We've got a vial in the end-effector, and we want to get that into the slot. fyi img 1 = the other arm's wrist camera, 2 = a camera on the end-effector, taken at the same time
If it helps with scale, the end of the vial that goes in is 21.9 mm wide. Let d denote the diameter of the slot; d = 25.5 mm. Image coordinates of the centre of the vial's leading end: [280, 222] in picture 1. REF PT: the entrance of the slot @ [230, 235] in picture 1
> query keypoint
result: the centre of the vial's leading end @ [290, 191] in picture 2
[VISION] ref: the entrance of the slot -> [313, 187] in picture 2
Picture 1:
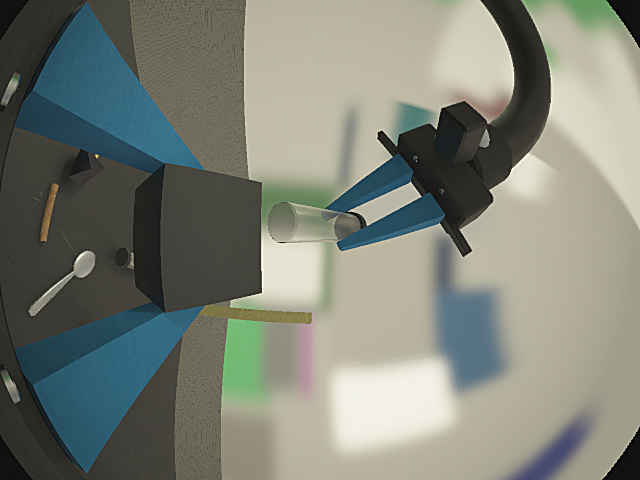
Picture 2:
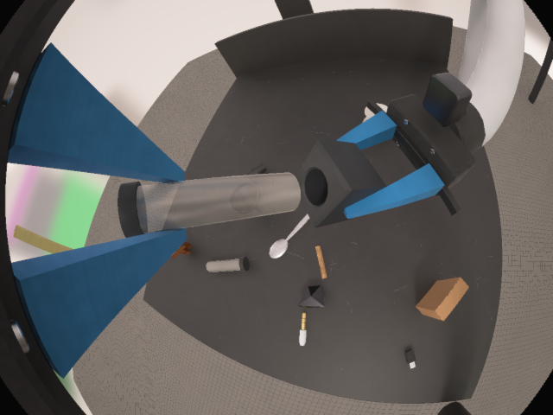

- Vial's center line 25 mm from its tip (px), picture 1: [308, 224]
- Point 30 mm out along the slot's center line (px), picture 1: [275, 235]
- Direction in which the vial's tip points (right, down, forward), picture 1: [-0.56, 0.00, -0.83]
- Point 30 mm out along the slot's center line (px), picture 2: [275, 191]
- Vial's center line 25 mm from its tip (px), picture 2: [249, 196]
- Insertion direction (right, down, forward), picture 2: [0.88, -0.12, 0.45]
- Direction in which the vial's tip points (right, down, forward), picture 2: [0.88, -0.12, 0.45]
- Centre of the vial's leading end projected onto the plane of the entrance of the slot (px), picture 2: [324, 188]
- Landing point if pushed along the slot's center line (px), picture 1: [241, 219]
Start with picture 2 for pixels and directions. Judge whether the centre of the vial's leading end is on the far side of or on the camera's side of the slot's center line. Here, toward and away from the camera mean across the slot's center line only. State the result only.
Camera's side
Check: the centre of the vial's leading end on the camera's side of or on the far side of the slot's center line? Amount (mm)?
10.7 mm to the camera's side
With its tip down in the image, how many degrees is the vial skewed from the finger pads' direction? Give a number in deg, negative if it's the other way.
-5
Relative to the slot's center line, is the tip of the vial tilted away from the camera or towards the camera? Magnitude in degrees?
0 degrees
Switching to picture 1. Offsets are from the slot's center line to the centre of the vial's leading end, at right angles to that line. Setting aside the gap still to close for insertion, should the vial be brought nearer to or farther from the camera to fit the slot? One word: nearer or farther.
farther
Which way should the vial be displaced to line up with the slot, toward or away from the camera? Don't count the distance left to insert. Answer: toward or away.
away
